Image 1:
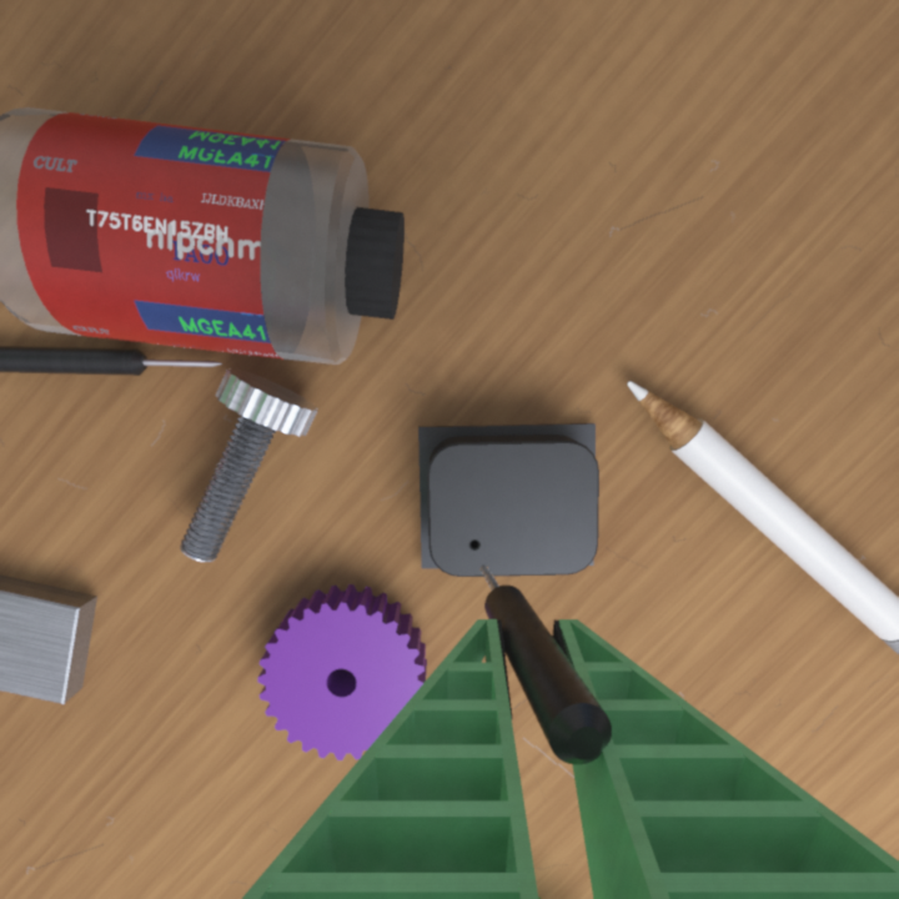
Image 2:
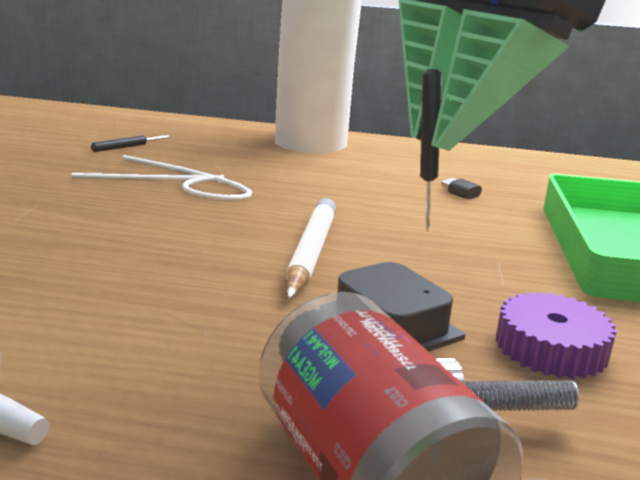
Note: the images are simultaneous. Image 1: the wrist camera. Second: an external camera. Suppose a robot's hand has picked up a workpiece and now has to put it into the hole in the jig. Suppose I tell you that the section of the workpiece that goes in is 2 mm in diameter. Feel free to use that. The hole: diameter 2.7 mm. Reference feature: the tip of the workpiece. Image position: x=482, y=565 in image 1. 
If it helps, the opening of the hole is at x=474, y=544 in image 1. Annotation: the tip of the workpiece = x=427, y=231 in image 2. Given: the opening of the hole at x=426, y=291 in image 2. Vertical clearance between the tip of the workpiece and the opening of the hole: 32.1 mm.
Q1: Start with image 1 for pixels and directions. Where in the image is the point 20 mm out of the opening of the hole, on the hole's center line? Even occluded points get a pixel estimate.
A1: x=478, y=566
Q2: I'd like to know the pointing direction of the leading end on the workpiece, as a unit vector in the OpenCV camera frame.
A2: [-0.11, -0.11, 0.99]
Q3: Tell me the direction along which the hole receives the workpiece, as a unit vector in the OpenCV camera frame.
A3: [0.00, -0.13, 0.99]
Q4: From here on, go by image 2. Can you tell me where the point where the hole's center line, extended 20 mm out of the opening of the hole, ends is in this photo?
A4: x=431, y=254
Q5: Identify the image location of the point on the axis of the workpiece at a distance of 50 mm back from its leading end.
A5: x=430, y=124
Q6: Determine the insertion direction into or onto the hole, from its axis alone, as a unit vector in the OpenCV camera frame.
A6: [-0.06, 0.92, 0.39]
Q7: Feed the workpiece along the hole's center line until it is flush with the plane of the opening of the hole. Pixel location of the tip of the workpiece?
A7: x=419, y=293
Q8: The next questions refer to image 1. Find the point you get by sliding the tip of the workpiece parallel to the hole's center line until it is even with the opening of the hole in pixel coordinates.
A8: x=475, y=531
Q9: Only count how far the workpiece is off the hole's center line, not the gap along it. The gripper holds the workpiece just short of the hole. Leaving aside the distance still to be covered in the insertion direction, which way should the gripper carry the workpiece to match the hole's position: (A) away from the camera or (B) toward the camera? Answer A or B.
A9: A
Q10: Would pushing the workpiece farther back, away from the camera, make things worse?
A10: No
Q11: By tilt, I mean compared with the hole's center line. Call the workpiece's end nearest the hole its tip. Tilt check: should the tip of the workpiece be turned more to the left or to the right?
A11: right
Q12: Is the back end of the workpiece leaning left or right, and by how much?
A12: Right, 6.7°
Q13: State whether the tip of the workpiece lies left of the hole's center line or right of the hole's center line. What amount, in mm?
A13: right, 1.0 mm
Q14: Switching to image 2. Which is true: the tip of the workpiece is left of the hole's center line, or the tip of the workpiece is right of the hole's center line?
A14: left
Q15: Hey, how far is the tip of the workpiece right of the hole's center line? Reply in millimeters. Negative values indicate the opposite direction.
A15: -3.3
